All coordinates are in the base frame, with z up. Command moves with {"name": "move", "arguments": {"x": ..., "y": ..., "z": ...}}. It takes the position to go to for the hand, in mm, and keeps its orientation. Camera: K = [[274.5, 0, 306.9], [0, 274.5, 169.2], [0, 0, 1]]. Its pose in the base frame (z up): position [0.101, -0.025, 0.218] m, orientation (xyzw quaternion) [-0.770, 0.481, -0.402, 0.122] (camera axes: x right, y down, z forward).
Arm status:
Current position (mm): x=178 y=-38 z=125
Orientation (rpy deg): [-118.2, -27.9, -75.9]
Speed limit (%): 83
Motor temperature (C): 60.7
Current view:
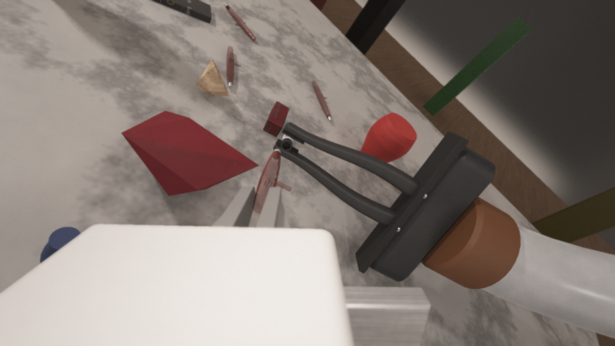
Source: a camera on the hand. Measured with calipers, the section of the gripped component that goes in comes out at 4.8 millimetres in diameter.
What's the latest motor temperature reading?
60.7 C
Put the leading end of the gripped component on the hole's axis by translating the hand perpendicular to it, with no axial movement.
{"name": "move", "arguments": {"x": 180, "y": -42, "z": 129}}
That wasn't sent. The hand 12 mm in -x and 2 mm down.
{"name": "move", "arguments": {"x": 166, "y": -38, "z": 123}}
